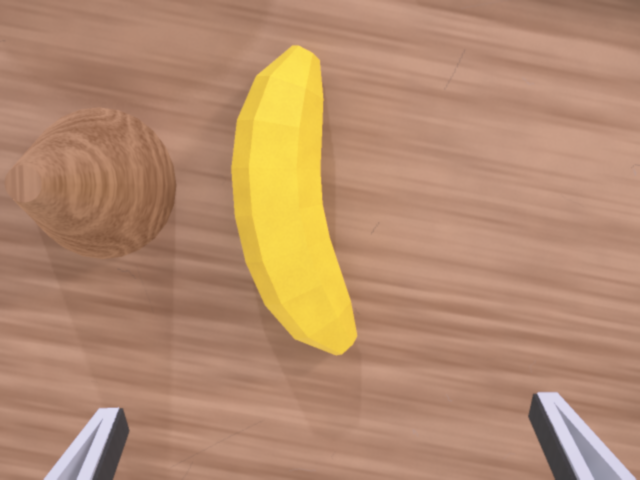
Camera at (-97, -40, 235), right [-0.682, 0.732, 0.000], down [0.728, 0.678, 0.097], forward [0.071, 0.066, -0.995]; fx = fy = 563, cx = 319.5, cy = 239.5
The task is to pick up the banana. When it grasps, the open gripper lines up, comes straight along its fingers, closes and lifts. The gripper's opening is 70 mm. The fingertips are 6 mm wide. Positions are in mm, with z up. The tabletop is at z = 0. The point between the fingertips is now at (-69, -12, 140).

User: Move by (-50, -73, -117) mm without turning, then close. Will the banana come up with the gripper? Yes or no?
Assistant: No

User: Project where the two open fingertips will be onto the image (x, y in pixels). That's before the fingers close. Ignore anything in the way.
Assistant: (174, 59) and (365, 52)
